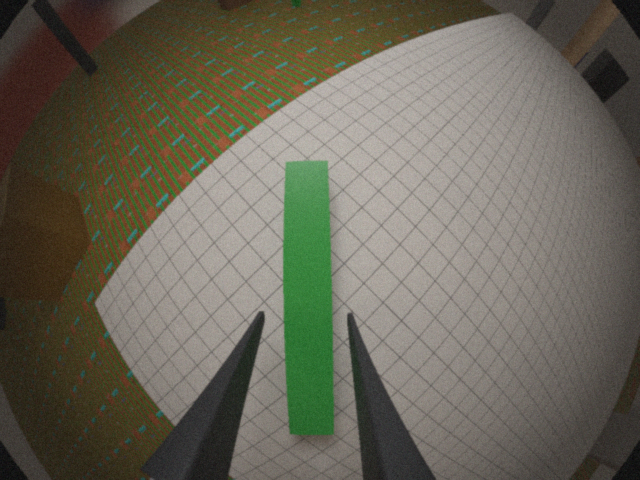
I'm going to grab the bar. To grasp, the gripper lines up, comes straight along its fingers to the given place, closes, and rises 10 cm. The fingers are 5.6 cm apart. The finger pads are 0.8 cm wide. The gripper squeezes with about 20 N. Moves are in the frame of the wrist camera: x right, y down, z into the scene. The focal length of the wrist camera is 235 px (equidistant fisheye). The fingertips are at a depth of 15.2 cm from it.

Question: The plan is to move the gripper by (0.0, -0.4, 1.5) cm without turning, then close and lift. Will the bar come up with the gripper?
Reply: Yes.
